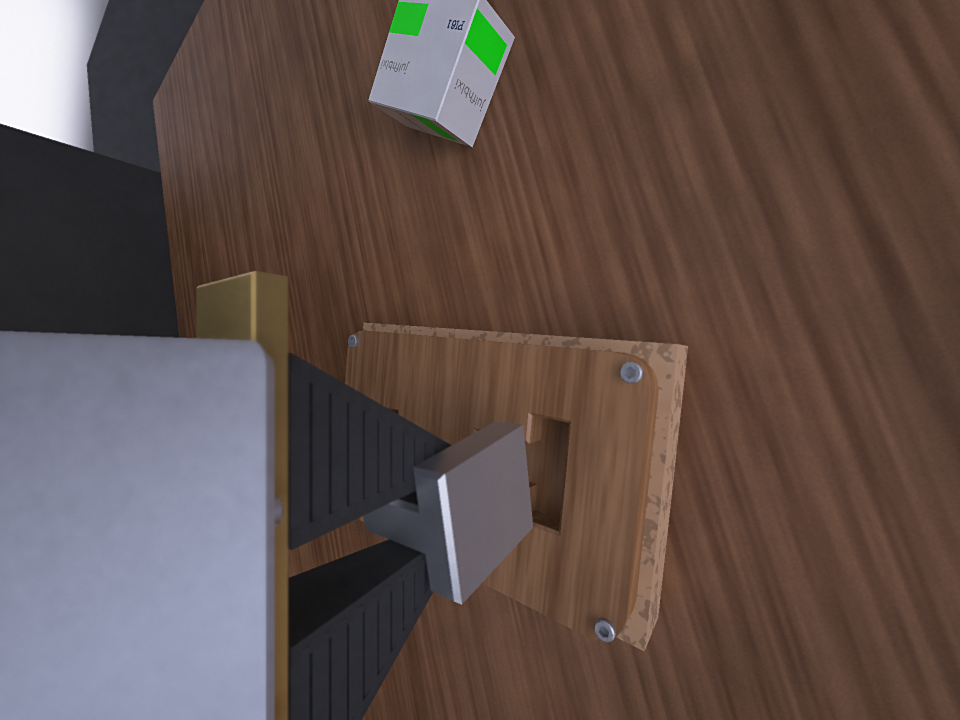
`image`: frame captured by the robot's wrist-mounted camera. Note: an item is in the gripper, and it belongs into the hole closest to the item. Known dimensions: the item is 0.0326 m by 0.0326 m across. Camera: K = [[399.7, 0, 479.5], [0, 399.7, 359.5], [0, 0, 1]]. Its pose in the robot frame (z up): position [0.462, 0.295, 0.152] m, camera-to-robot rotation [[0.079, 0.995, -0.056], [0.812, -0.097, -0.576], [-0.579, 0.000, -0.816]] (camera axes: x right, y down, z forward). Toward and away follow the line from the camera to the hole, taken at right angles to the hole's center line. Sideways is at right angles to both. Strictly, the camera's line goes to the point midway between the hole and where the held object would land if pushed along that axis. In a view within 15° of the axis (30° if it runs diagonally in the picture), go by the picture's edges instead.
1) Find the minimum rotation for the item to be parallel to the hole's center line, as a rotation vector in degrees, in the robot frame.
[-2, -11, 0]

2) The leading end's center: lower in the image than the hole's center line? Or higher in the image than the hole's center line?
Higher

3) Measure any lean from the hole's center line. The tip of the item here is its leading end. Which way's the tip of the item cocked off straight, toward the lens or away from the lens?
Toward

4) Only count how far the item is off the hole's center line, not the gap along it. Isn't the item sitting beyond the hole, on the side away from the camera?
Yes

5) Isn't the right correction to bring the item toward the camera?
Yes

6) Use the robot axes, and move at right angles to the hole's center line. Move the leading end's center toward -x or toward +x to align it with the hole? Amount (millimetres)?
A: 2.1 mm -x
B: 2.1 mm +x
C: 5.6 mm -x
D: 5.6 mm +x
B

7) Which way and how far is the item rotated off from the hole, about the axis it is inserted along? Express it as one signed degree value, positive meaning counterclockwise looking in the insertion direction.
+6°

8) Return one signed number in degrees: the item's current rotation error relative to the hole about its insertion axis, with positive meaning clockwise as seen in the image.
-6

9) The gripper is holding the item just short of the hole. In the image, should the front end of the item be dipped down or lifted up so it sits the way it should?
down

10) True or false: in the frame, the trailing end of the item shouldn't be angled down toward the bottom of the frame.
True
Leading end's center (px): (486, 466)
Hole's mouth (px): (514, 464)
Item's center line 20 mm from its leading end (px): (445, 494)
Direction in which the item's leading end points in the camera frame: [0.58, -0.19, 0.79]
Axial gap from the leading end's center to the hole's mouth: 14.0 mm
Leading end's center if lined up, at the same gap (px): (492, 473)
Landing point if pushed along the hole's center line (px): (508, 458)
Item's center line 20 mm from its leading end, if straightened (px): (446, 482)
